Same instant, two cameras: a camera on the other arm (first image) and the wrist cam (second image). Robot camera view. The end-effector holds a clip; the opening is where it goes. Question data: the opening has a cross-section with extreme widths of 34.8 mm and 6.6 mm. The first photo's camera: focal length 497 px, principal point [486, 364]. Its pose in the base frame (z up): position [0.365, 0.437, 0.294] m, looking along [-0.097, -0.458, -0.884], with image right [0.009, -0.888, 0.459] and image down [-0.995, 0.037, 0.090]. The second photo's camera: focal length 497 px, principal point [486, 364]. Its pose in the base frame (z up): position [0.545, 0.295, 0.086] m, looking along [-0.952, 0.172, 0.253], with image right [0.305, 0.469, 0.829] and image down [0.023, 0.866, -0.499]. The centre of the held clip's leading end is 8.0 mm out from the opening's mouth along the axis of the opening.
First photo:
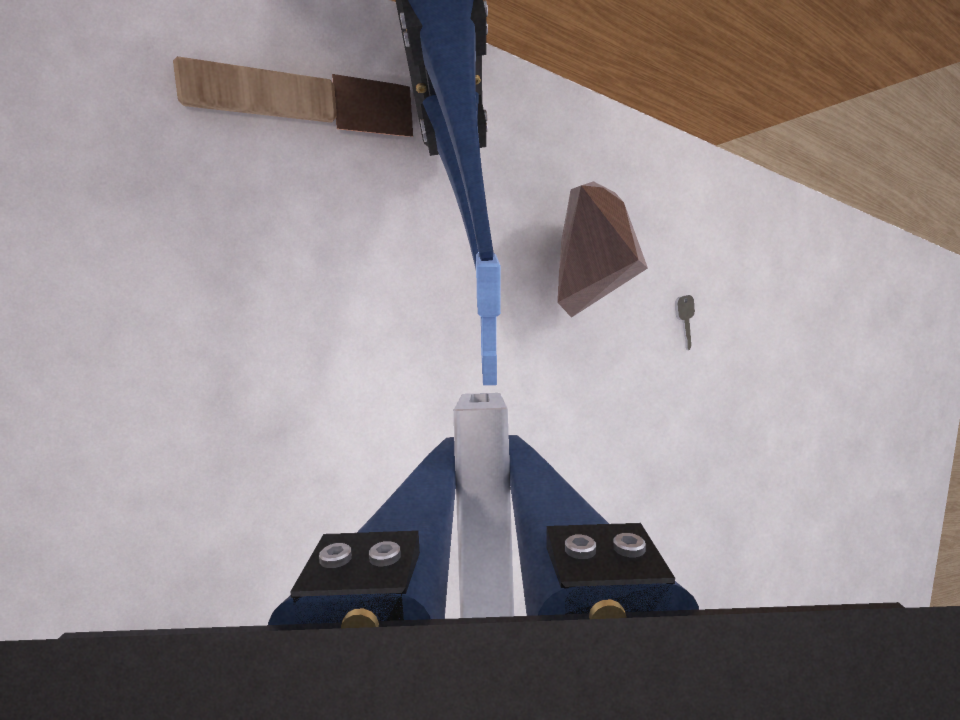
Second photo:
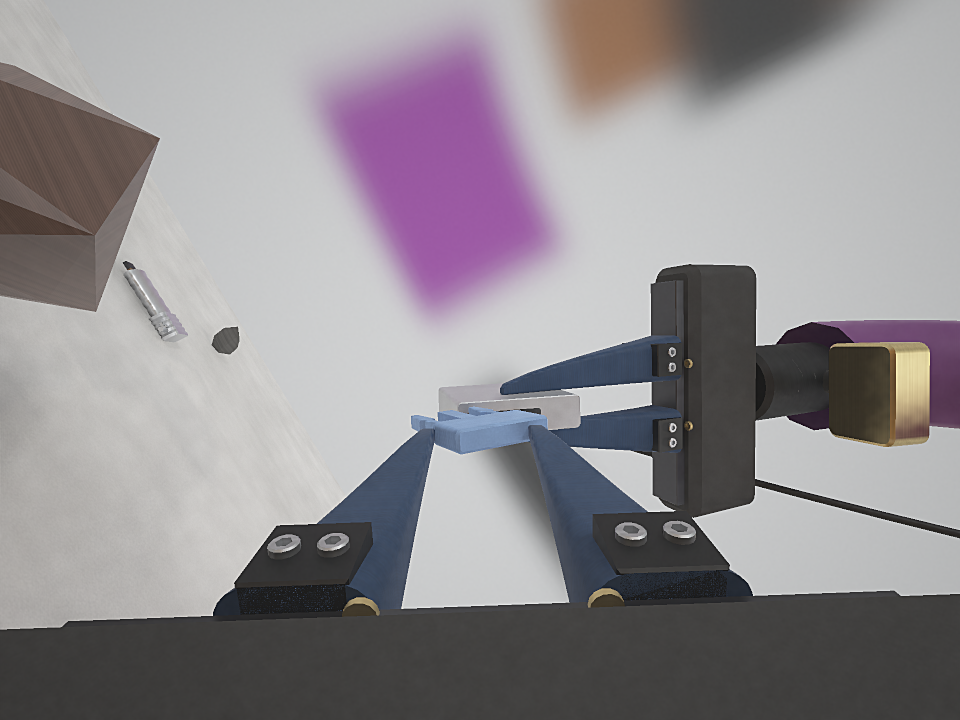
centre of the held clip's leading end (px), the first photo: [488, 372]
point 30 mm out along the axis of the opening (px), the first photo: [476, 313]
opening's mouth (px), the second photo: [504, 417]
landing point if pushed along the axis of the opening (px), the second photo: [441, 414]
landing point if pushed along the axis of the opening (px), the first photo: [489, 391]
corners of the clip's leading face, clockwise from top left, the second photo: [410, 415], [475, 406], [475, 418], [411, 428]
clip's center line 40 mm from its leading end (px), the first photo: [487, 274]
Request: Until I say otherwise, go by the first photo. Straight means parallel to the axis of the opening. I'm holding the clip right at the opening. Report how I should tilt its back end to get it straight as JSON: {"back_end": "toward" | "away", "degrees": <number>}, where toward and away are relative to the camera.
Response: {"back_end": "away", "degrees": 18.1}
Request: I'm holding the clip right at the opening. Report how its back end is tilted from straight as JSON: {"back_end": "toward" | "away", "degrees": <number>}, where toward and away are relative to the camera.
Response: {"back_end": "toward", "degrees": 18.1}
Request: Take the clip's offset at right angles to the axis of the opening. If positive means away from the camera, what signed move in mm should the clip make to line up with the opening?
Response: -28 mm
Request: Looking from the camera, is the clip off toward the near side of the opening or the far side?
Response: Far side
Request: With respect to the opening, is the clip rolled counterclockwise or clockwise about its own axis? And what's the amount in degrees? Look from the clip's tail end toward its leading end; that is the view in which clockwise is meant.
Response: counterclockwise, 0.7 deg
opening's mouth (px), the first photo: [479, 397]
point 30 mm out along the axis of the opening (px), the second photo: [524, 430]
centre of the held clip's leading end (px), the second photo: [444, 417]
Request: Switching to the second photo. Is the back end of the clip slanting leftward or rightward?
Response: It slants rightward.
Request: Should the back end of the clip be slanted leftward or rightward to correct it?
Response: It should be slanted leftward.
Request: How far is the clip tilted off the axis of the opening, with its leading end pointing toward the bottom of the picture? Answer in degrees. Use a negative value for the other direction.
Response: 1.5
